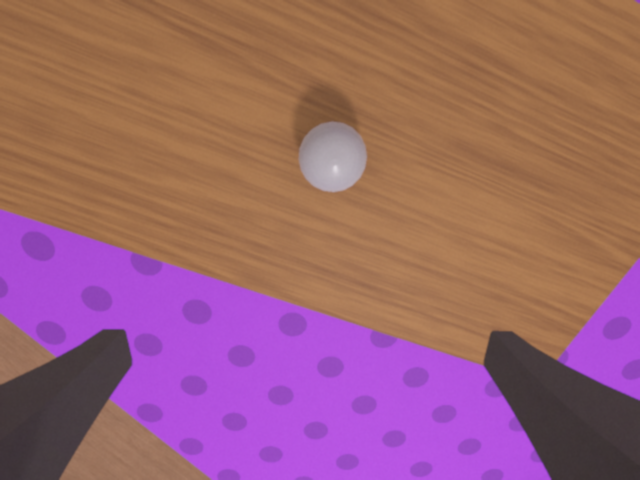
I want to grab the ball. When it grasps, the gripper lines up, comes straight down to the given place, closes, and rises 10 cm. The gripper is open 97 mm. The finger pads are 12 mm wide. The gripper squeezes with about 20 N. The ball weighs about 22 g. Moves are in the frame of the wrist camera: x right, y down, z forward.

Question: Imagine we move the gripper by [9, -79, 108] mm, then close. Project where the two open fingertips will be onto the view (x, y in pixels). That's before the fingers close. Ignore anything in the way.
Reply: [250, 155] and [410, 158]

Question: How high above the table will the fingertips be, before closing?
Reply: 23 mm

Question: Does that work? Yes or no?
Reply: Yes

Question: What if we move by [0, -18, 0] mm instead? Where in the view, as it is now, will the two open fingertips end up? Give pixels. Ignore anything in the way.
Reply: [129, 280] and [486, 283]

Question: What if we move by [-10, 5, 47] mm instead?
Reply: [171, 321] and [404, 322]

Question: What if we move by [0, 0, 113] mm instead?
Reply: [237, 285] and [393, 287]
